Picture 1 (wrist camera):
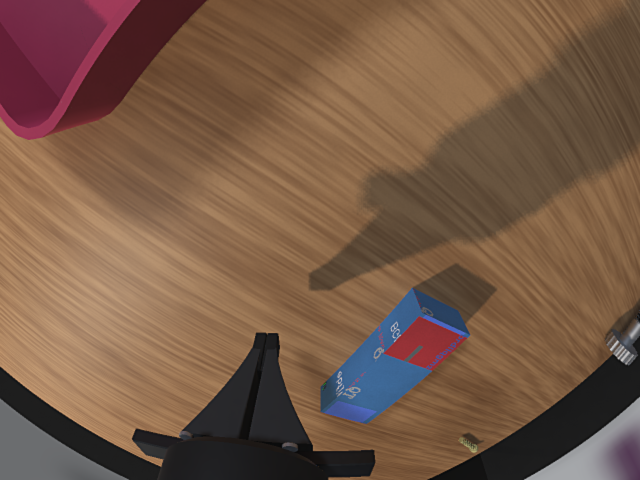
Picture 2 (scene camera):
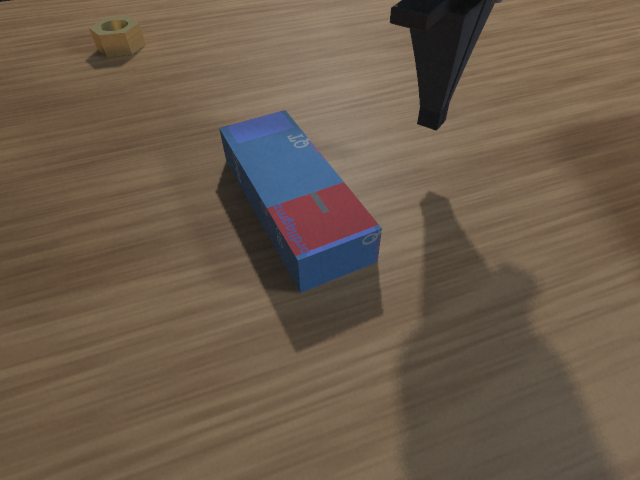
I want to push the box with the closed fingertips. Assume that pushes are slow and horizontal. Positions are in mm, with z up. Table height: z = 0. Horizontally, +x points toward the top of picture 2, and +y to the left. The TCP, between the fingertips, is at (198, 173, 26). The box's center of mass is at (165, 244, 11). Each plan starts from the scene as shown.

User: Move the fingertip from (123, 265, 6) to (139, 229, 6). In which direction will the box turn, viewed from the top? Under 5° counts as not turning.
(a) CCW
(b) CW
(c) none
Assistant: a

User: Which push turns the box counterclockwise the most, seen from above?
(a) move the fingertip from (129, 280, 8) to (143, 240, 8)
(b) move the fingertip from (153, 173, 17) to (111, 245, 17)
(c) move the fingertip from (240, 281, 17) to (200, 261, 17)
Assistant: (a)

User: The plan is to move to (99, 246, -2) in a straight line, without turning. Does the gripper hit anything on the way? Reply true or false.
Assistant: true

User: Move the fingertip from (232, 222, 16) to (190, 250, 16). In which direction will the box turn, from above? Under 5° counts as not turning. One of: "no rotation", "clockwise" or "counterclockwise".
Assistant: counterclockwise

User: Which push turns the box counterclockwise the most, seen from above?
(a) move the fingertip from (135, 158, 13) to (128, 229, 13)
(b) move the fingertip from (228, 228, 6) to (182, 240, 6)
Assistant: (b)

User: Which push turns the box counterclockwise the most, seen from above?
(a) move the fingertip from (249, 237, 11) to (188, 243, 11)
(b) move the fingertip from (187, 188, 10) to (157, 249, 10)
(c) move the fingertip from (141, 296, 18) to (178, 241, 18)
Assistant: (a)
